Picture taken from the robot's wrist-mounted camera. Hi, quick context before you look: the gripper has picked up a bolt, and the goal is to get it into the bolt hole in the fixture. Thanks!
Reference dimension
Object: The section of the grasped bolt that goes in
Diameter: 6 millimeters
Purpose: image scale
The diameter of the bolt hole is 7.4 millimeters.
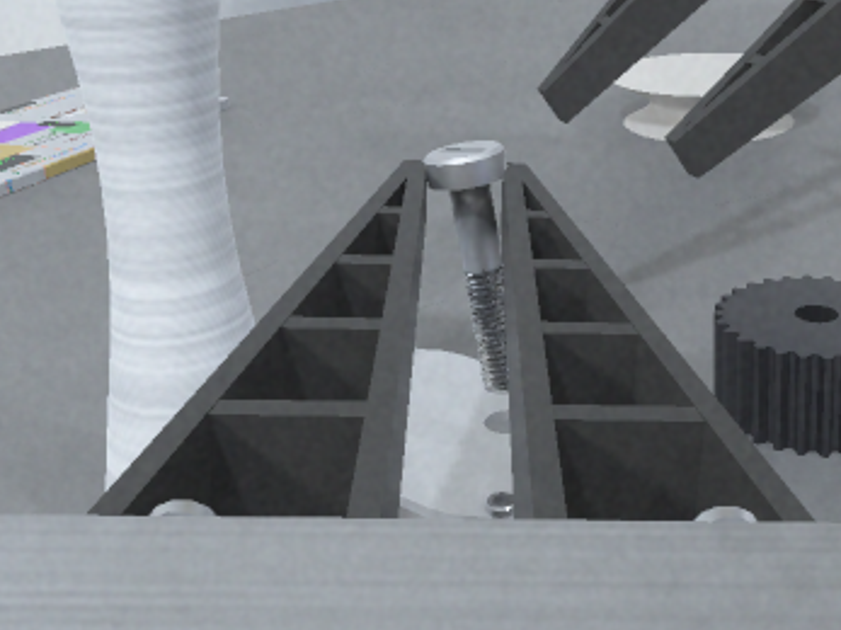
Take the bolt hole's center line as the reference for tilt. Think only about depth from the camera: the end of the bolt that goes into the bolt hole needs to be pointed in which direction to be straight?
Away from the camera
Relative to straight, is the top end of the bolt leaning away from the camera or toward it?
It leans 4 degrees away from the camera.
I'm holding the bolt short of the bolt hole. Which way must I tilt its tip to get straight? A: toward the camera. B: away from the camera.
B
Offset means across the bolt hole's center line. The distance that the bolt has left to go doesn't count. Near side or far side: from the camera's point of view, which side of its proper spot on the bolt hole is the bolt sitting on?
Near side
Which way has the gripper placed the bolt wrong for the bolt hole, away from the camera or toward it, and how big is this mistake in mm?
Toward the camera, 8.6 mm.
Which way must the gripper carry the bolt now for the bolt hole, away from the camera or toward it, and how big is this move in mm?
Away from the camera, 8.6 mm.
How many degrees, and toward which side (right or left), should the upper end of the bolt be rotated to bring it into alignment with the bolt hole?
7° to the right
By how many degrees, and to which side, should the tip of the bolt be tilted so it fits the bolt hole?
7° to the left
